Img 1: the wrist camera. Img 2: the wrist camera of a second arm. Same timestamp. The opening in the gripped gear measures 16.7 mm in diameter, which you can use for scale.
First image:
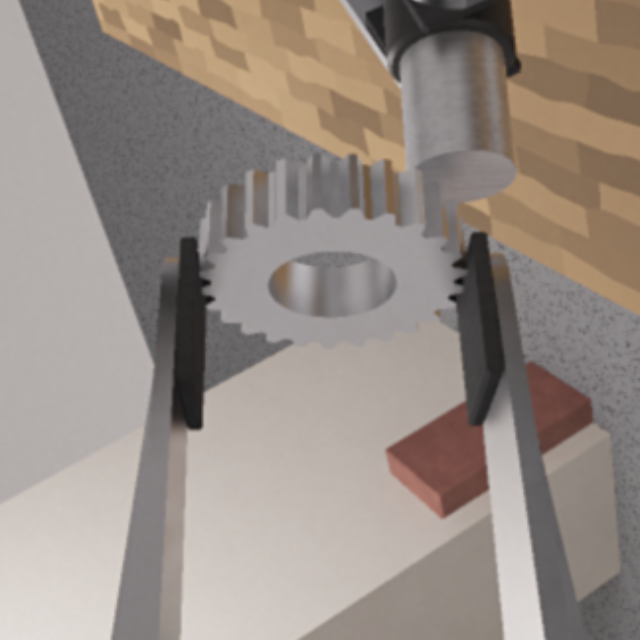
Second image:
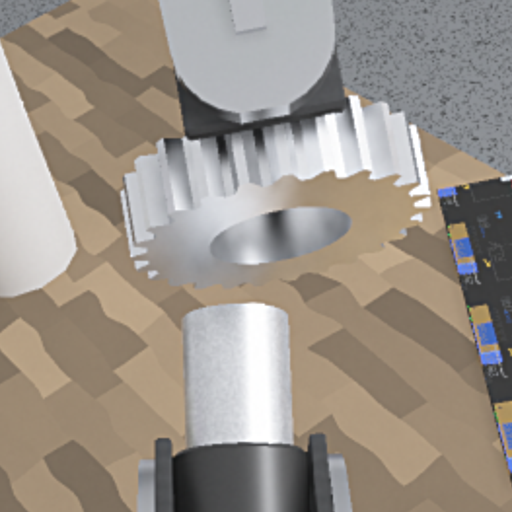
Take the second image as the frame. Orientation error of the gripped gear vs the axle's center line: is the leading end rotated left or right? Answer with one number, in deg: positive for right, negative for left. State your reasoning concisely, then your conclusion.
Leading end at (280, 237)
10 mm back along its center line: (265, 155)
If it were straight, that would be at (276, 154)
The difference has a component of 11.5 px left
At about 8.6 px/mm, that's 11.5 / 8.6 = 1.3 mm
Its back end leans asin(1.3 / 10) = 7° that way, so its leading end points right
Answer: 7

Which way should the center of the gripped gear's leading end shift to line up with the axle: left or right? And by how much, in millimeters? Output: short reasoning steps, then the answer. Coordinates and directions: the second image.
Leading end at (280, 237), axle at (235, 319)
Gap along the axis ≈ 4.6 mm
Pushed straight on, it lands at (282, 275)
Its miss has a component of 48.4 px right
Scale that way ≈ 8.14 px/mm
Offset = 48.4 / 8.14 = 5.9 mm
Answer: 5.9 mm left

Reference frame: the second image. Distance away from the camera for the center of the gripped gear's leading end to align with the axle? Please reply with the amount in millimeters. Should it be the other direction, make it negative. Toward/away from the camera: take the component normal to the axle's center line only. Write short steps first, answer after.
The second image: leading end at (280, 237), axle at (235, 319)
The first image: leading end at (331, 234), axle at (461, 177)
Let g be the gap along the axis, d the offset away from the second image's camera, and s the offset to the right in the second image
s ≈ 5.9 mm
In the second image it looks 9.2 mm out along the axis: 0.96 g - 0.28 d + 0.01 s = 9.2
In the first image it looks -17.7 mm across the axis (right is positive): 0.99 d - 0.15 s = -17.7
Solving: g = 4.6 mm, d = -17.0 mm
Answer: 17.0
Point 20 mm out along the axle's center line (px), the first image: (474, 323)
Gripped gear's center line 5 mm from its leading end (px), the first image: (331, 266)
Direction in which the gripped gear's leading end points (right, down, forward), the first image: [-0.01, -0.87, 0.50]
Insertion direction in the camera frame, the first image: [-0.02, -0.92, 0.38]
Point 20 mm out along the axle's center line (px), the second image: (229, 173)
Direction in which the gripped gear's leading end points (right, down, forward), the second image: [0.17, 0.98, -0.12]
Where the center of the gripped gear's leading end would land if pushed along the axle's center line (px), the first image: (330, 203)
